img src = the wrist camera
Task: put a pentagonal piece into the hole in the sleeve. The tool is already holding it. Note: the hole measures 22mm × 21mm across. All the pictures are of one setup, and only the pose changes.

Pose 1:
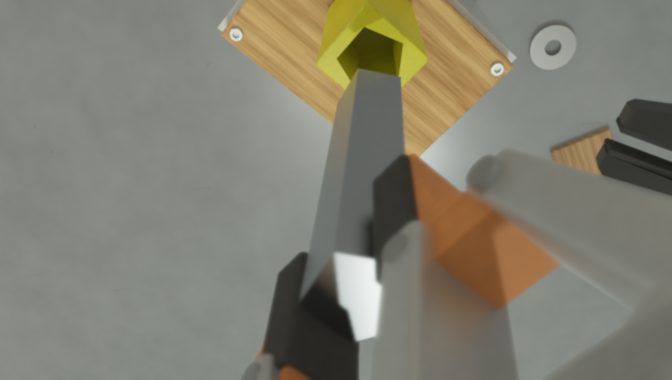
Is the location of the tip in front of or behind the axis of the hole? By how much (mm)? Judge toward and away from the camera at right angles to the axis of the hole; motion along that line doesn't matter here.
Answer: 1.9 mm behind

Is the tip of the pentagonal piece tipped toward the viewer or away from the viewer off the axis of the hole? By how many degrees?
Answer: 1 degree toward

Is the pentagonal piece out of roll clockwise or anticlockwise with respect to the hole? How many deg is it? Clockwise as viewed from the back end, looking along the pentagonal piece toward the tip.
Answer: 12 degrees anticlockwise
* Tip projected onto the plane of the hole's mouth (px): [371, 67]

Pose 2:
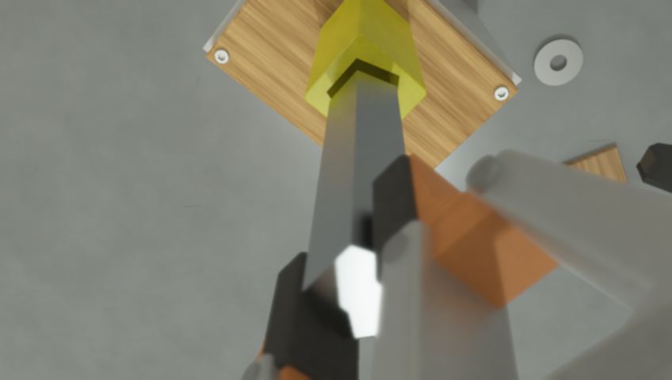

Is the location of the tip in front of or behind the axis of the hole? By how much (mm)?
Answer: 0.0 mm

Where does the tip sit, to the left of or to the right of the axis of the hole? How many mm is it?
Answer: 0.0 mm

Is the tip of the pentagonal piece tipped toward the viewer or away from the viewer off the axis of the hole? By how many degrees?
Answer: 0 degrees

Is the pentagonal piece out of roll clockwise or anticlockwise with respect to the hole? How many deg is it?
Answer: 0 degrees
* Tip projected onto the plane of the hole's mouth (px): [365, 95]

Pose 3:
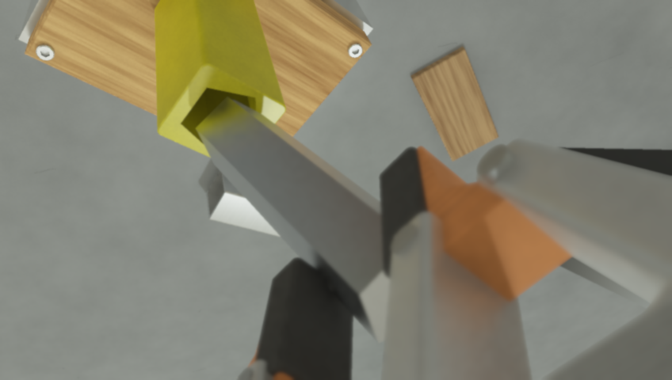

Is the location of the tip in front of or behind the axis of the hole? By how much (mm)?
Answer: 1.4 mm behind

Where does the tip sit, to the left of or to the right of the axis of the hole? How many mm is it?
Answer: 1.8 mm right

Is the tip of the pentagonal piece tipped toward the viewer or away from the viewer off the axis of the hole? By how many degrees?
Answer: 14 degrees away

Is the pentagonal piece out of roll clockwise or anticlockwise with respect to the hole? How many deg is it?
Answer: 19 degrees clockwise
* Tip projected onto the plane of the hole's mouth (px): [229, 123]

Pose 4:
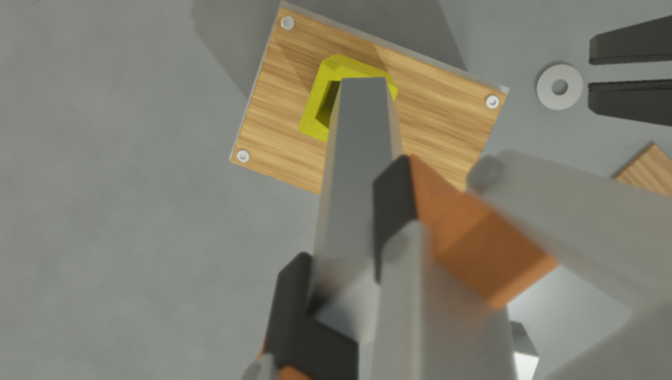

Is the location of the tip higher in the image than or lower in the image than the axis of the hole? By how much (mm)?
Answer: 4.7 mm higher

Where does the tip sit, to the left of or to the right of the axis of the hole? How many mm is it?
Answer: 5.7 mm right

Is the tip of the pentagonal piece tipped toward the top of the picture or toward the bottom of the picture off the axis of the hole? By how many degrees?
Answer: 15 degrees up

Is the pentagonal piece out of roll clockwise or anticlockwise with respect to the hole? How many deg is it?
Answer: 4 degrees anticlockwise
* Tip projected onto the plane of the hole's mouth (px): [364, 95]

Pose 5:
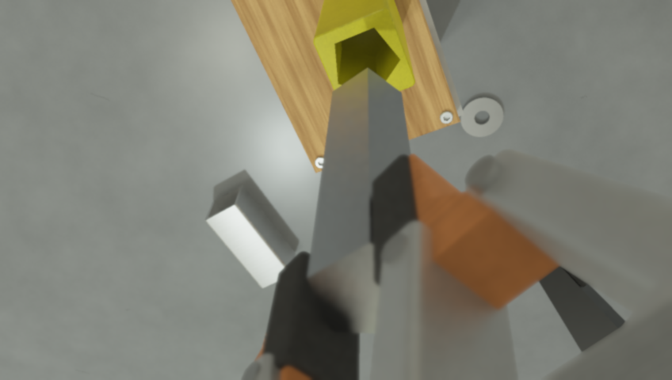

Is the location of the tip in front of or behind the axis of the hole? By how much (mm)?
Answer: 2.5 mm behind

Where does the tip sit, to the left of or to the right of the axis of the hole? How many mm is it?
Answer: 0.4 mm right

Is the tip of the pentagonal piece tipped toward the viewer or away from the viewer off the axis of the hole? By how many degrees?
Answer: 0 degrees

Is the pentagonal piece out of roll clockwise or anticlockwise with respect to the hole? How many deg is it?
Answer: 13 degrees anticlockwise
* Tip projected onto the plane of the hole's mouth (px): [366, 69]

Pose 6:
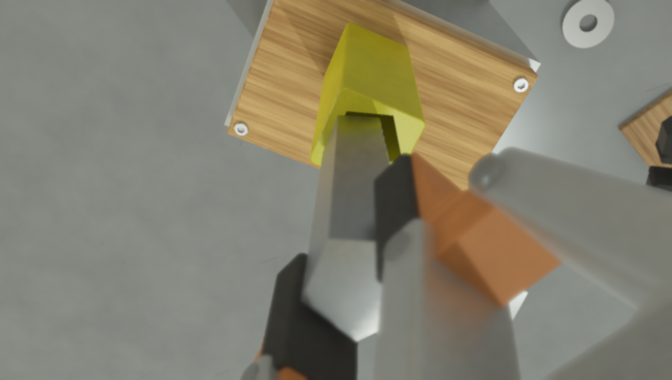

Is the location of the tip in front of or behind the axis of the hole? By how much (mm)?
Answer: 0.2 mm in front

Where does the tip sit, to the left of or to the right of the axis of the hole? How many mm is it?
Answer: 3.0 mm left

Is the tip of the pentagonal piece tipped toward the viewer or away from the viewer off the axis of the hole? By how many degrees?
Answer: 9 degrees away

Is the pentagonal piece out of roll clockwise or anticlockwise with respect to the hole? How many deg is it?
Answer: 1 degree anticlockwise
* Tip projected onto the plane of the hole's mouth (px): [356, 141]

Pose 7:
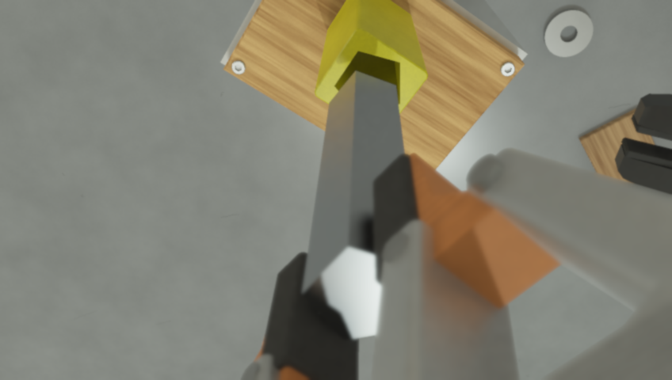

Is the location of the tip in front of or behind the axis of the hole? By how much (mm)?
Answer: 1.5 mm in front

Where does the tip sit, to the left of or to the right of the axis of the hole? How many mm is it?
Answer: 1.7 mm left

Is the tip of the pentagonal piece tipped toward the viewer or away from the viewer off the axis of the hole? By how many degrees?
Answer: 0 degrees

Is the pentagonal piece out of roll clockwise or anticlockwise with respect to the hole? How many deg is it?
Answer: 5 degrees clockwise
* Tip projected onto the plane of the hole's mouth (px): [365, 80]

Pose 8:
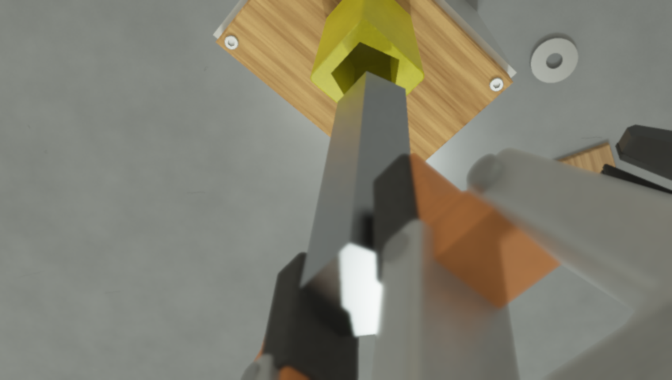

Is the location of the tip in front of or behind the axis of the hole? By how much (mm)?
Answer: 0.9 mm behind

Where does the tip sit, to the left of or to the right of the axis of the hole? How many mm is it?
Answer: 2.1 mm right

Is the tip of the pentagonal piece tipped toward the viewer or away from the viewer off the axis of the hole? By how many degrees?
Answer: 0 degrees

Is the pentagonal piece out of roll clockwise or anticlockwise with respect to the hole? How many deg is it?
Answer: 0 degrees
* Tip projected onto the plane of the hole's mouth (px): [373, 79]
